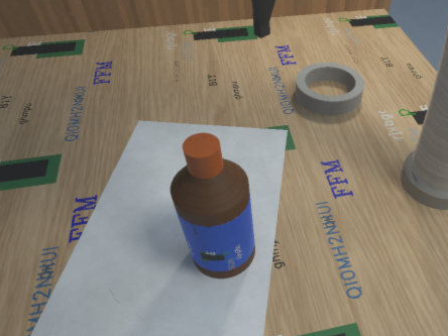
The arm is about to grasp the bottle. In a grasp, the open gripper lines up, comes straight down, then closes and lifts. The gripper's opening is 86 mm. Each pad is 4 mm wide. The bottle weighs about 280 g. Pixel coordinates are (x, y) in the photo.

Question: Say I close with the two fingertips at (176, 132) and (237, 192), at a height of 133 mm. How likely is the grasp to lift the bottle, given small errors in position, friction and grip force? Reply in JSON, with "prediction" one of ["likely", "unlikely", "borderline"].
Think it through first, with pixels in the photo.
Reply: Way in: clear.
The fingers overlap it by 15 mm from their tips.
Width at the pads: 27 mm
Once gripped, the pads press on it head-on.
Weight: about 280 g
Center of mass: (216, 216), 3 mm horizontally from the middle of where it's gripped
The pads can hold that.
Answer: {"prediction": "likely"}
